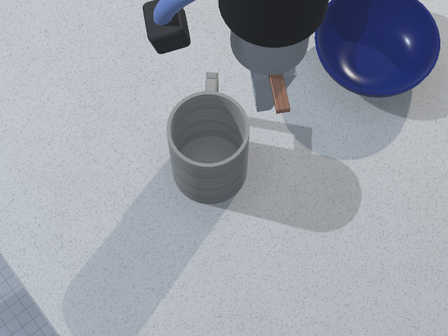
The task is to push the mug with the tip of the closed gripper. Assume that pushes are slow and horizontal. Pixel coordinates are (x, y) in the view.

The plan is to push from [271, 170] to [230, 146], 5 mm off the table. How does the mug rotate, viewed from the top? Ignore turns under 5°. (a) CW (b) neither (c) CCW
c
